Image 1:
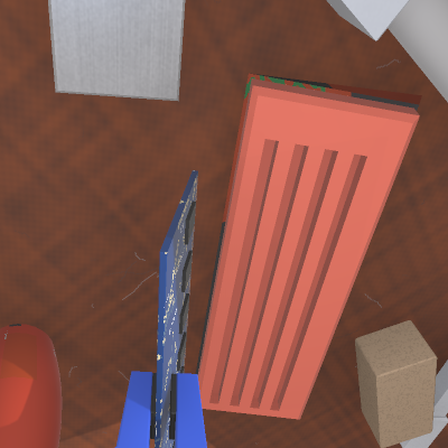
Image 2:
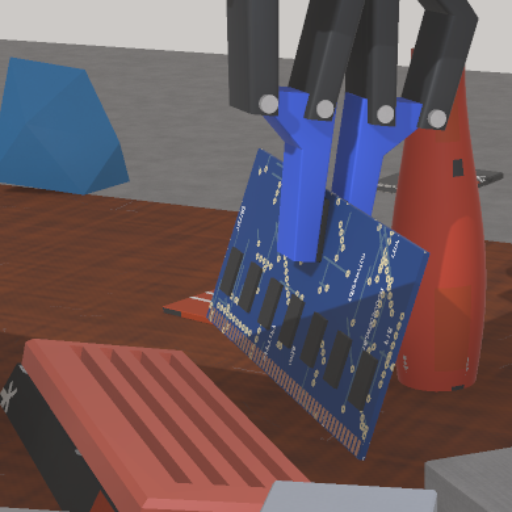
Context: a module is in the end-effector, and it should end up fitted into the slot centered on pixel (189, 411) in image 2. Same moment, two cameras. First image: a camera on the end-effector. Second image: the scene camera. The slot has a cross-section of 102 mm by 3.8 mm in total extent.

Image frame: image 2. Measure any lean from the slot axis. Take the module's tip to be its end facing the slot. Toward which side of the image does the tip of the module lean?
Left

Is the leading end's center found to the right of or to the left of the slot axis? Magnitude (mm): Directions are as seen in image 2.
20.2 mm right

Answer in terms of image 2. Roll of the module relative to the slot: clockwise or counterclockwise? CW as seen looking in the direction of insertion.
Counterclockwise

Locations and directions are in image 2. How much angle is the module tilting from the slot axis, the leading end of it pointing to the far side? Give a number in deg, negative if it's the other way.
-0.2

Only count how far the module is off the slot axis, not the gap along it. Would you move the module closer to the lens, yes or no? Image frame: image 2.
Yes

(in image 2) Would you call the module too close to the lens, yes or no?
No
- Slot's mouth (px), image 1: (261, 301)
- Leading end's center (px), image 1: (185, 323)
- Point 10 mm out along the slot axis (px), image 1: (263, 318)
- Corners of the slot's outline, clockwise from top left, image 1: (294, 146), (308, 148), (239, 405), (229, 404)
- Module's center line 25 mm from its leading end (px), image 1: (173, 368)
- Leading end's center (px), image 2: (276, 381)
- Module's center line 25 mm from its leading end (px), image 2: (306, 289)
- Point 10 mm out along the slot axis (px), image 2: (196, 371)
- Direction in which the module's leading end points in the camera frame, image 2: [-0.29, 0.95, 0.06]
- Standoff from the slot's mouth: 6.5 mm
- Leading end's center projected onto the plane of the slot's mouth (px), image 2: (272, 406)
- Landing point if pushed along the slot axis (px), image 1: (185, 311)
